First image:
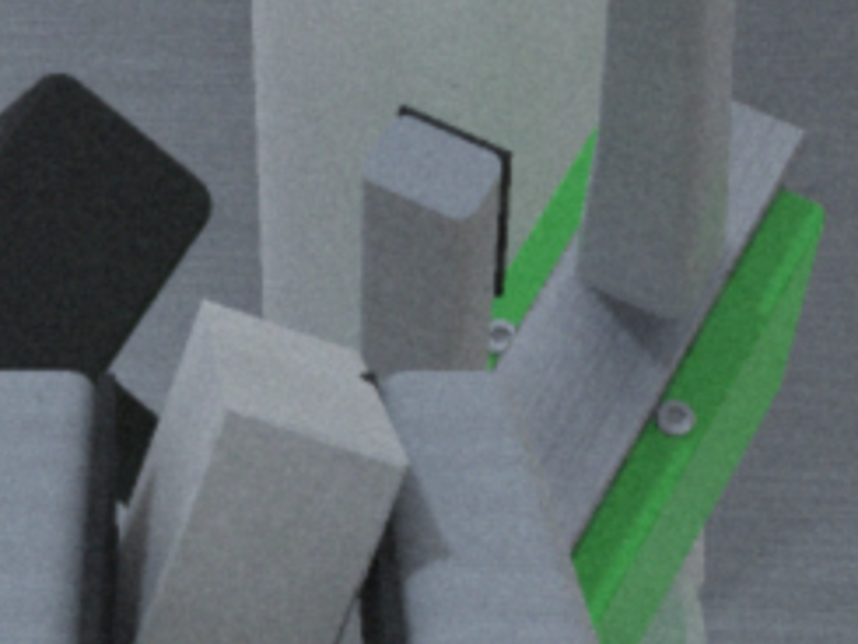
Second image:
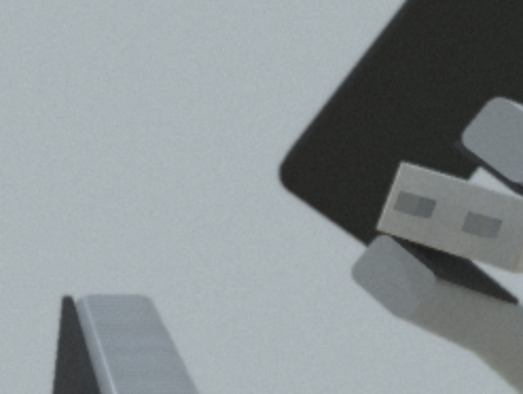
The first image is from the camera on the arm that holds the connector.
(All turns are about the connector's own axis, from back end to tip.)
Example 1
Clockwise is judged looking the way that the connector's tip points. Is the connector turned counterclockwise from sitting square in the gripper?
no

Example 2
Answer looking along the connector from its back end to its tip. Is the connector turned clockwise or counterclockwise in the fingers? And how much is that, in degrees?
clockwise, 20°
